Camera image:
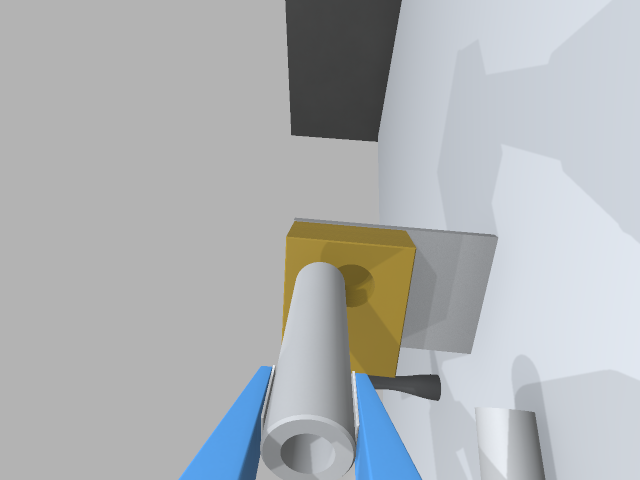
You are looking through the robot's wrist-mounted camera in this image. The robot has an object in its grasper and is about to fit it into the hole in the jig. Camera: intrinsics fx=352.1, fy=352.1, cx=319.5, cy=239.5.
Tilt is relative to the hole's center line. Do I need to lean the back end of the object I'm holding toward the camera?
Yes.

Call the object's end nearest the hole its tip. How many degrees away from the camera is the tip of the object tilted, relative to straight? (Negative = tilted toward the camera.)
-3°

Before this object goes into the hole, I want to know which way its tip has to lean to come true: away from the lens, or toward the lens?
Away from the lens

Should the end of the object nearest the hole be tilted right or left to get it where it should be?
right

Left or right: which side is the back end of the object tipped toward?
Right

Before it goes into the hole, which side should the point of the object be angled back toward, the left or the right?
It should be angled back toward the right.

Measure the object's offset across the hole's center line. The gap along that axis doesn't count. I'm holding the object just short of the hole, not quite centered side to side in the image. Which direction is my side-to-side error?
Leftward.

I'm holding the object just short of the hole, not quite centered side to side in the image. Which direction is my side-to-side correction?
Rightward.

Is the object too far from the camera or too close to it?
Too close to the camera, by 5 mm.

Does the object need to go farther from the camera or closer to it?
Farther from the camera, by 5 mm.
